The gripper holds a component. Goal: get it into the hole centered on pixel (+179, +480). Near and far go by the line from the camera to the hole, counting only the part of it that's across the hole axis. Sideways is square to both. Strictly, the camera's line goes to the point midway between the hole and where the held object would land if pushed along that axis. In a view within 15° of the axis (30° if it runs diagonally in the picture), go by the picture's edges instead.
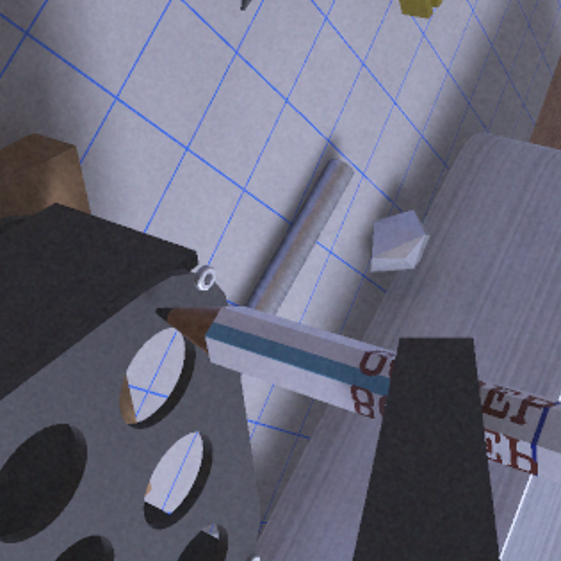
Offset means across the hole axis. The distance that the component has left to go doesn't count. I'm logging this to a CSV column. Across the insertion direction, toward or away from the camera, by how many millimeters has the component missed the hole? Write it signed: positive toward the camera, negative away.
31.5
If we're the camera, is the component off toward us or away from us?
toward us
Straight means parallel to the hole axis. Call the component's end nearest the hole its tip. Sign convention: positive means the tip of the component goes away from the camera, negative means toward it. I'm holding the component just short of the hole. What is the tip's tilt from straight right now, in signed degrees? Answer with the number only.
5.4
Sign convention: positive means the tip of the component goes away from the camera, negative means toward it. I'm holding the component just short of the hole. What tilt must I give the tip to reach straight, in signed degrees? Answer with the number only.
-5.4
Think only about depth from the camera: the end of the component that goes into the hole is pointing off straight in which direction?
Away from the camera
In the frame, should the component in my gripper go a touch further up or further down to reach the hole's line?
down
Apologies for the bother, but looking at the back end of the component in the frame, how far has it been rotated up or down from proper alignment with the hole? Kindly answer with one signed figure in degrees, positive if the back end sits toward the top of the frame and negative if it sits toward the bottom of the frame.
+1.8°
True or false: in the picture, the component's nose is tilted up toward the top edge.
False
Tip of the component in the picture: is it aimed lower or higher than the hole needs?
lower
